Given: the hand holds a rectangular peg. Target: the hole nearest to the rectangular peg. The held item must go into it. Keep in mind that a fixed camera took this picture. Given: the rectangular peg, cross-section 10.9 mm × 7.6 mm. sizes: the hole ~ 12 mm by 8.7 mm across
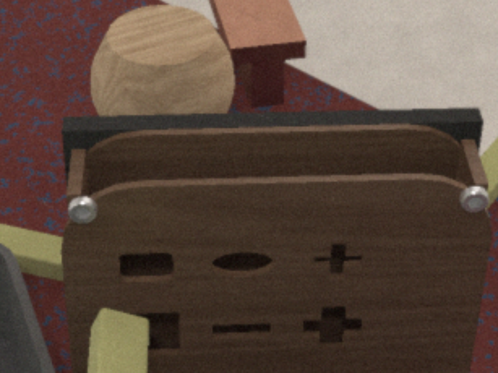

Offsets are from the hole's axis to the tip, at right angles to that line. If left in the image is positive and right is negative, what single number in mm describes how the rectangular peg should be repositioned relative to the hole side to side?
-5.1 mm

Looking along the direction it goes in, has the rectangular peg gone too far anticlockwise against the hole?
No

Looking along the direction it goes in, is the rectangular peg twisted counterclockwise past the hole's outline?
No.

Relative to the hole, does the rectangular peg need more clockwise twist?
No.

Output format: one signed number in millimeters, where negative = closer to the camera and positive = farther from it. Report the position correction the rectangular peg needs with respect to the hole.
-5.1
